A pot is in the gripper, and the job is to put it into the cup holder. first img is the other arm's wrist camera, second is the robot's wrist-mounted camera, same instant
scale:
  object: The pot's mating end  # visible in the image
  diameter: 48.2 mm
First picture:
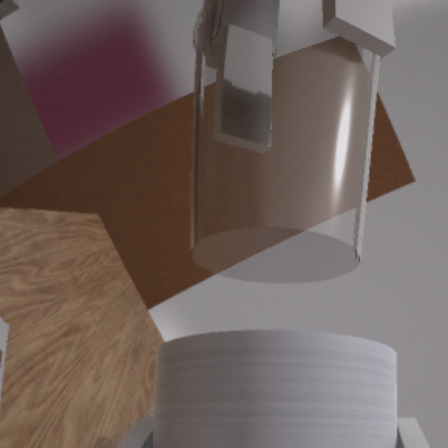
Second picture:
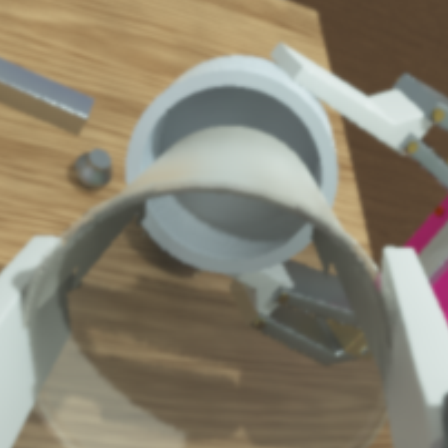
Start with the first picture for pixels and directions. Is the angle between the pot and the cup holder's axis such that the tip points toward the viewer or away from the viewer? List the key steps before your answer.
Tip at (275, 259)
50 mm back along its center line: (283, 115)
If it were straight, that would be at (280, 118)
The difference has a component of 2.9 px toward the viewer
At about 1.81 px/mm, that's 2.9 / 1.81 = 1.6 mm
Its back end leans asin(1.6 / 50) = 2° that way, so its tip points away from the viewer
=> away
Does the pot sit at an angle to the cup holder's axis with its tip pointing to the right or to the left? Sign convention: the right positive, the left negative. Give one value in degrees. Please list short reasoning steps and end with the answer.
Tip at (275, 259)
50 mm back along its center line: (283, 115)
If it were straight, that would be at (280, 118)
The difference has a component of 2.6 px to the right
At about 3.13 px/mm, that's 2.6 / 3.13 = 0.8 mm
Its back end leans asin(0.8 / 50) = 1° that way, so its tip points to the left
=> -1
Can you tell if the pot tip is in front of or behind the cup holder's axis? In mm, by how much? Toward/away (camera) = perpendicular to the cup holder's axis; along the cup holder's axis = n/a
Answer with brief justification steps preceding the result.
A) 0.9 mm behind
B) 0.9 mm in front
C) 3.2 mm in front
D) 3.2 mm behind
The first picture: tip at (275, 259), cup holder at (276, 356)
The second picture: tip at (230, 211), cup holder at (230, 175)
Let g be the gap along the axis, d the offset away from the first picture's camera, and s the offset to the right in the first picture
s ≈ -0.9 mm
In the first picture it looks 27.7 mm out along the axis: 0.98 g - 0.18 d = 27.7
In the second picture it looks 2.9 mm across the axis (right is positive): -0.97 d + 0.25 s = 2.9
Solving: g = 27.7 mm, d = -3.2 mm
=> C
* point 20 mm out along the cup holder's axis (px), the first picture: (277, 288)
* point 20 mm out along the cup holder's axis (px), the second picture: (224, 194)
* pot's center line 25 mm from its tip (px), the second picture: (225, 244)
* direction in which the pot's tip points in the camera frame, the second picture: [-0.02, -0.29, 0.96]
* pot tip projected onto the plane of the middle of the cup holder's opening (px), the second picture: (237, 183)
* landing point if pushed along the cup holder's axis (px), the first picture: (272, 354)
